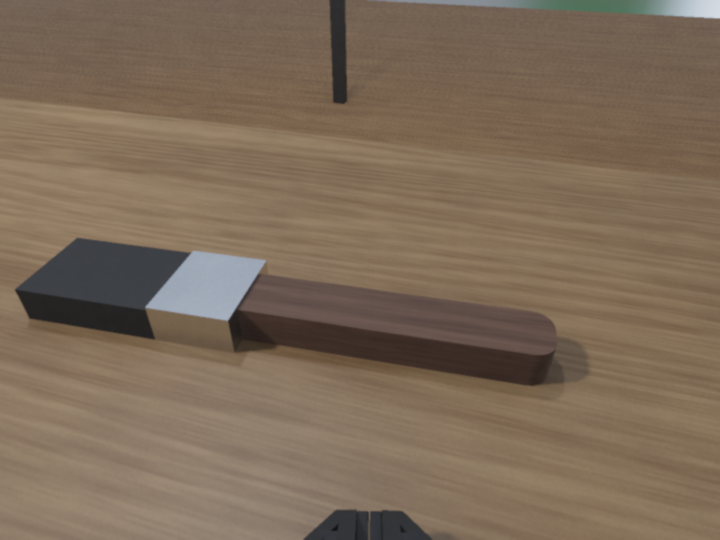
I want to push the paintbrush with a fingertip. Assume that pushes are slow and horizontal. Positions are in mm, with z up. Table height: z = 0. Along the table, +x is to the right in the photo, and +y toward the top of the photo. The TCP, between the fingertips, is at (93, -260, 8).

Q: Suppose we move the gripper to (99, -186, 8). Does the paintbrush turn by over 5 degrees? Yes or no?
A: Yes
